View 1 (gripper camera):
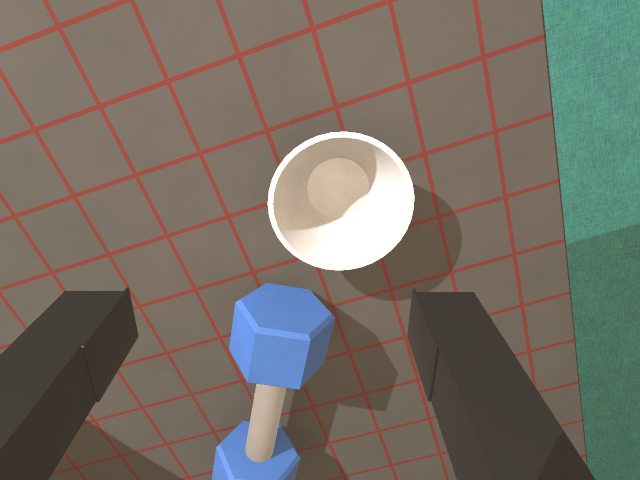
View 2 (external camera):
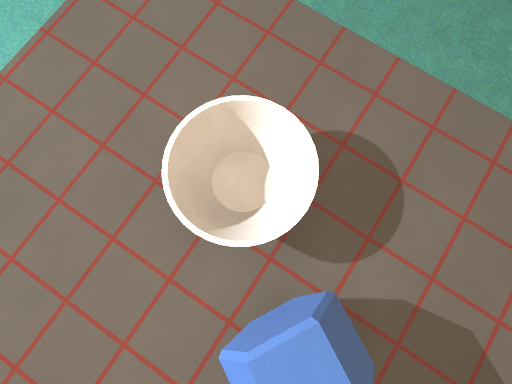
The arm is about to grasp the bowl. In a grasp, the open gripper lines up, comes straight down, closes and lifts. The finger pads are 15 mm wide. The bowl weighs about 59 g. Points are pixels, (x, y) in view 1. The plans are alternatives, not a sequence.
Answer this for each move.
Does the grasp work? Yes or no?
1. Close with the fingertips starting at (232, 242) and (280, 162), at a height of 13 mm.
No
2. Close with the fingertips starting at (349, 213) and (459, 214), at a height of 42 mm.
No
